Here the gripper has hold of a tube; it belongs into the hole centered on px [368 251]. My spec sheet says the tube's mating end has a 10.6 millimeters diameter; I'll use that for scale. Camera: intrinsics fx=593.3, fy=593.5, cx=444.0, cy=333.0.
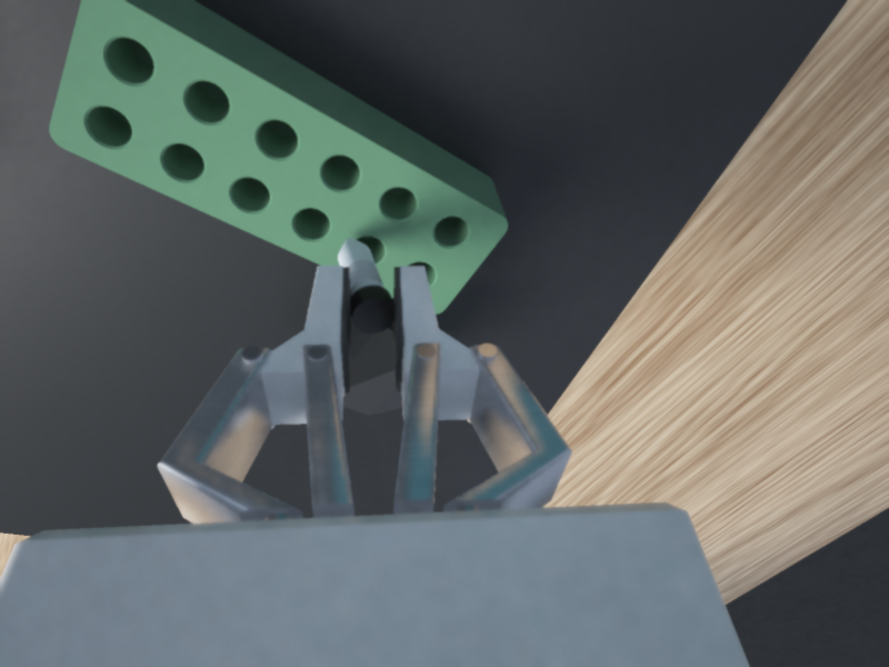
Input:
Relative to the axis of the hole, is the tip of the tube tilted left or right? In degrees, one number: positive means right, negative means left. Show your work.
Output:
Tip at [349, 241]
30 mm back along its center line: [367, 293]
If it were straight, that would be at [347, 294]
The difference has a component of 19.8 px right
At about 3.41 px/mm, that's 19.8 / 3.41 = 5.8 mm
Its rear end leans asin(5.8 / 30) = 11° that way, so its tip points left
Answer: -11
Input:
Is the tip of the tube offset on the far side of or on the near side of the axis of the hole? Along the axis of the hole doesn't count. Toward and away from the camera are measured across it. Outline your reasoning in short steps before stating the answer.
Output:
Tip at [349, 241], hole at [368, 251]
Gap along the axis ≈ 2.5 mm
Pushed straight in, it lands at [349, 237]
Its miss has a component of 13.8 px to the near side
Scale that way ≈ 2.53 px/mm
Offset = 13.8 / 2.53 = 5.5 mm
Answer: Near side
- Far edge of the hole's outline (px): [367, 266]
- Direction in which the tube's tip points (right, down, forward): [-0.29, -0.63, 0.72]
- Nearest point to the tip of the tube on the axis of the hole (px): [368, 255]
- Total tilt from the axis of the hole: 11 degrees
